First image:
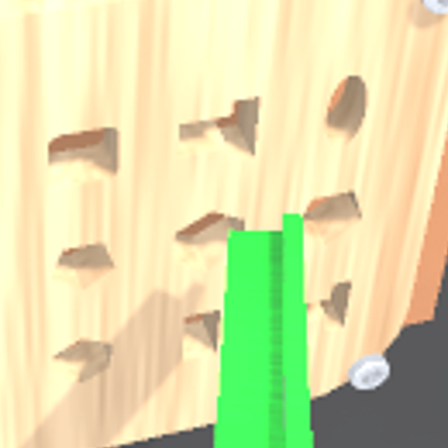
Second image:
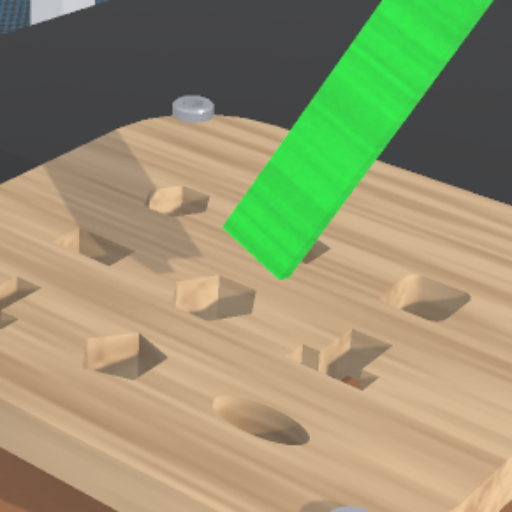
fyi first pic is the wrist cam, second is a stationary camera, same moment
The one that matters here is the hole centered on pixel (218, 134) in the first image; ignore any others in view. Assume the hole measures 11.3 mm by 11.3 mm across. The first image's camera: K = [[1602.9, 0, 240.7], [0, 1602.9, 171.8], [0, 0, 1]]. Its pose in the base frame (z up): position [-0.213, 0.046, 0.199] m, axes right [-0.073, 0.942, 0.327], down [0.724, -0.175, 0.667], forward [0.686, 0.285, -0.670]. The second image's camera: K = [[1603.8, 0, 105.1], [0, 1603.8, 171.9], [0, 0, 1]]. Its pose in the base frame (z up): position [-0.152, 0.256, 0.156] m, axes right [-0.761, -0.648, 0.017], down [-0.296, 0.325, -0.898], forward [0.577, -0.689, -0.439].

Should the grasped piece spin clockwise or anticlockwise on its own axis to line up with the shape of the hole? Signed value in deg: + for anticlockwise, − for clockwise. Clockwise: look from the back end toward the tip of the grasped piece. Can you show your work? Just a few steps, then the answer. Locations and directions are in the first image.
Across its tip, its midline runs from (228, 245) to (301, 246)
Matched to the hole, that would run from (228, 245) to (301, 247)
So it's rolled about 0°
=> 0
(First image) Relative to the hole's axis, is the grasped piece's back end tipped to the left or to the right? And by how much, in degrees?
left, 11°
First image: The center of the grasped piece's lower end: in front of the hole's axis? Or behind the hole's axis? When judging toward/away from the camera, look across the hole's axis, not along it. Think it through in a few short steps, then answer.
The first image: tip at (265, 246), hole at (218, 134)
The second image: tip at (268, 251), hole at (348, 354)
Let g be the gap along the axis, d the offset away from the first image's camera, and s the offset to the right in the first image
s ≈ -0.9 mm
In the first image it looks 16.5 mm out along the axis: 0.72 g + 0.69 d = 16.5
In the second image it looks -10.9 mm across the axis (right is positive): -0.99 d - 0.13 s = -10.9
Solving: g = 12.3 mm, d = 11.1 mm
=> behind
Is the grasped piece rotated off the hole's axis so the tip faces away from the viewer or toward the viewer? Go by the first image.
away
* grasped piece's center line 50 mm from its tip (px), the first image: (262, 440)
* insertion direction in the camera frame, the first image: [-0.33, -0.67, 0.67]
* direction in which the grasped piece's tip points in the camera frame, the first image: [0.02, -0.37, 0.93]
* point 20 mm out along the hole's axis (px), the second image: (362, 212)
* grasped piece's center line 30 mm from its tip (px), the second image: (410, 55)
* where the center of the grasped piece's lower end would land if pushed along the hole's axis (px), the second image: (262, 335)
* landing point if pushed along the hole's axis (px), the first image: (236, 186)
